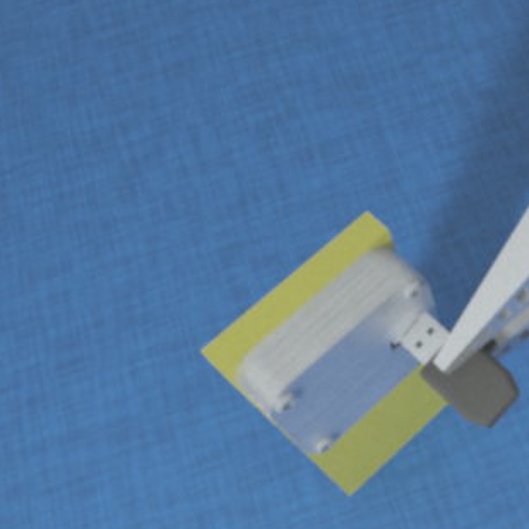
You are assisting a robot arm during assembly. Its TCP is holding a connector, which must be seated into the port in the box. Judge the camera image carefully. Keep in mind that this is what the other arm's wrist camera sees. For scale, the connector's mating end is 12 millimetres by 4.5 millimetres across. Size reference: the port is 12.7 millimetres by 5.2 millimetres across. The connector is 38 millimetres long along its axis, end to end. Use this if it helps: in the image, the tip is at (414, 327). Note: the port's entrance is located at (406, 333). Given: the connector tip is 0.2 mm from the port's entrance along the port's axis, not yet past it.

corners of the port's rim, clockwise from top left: (389, 344), (420, 316), (423, 323), (393, 351)
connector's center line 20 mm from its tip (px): (460, 370)
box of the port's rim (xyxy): [389, 316, 423, 351]
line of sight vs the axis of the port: 65°
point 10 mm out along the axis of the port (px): (429, 354)
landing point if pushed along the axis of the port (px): (414, 327)

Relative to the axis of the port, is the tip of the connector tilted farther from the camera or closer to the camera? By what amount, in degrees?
0°

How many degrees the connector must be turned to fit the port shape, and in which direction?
16° clockwise

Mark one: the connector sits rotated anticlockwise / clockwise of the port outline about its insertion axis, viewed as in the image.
anticlockwise

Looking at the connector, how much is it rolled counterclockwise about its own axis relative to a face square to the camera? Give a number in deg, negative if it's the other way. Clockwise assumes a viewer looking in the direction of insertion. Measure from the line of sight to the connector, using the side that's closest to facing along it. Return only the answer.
4
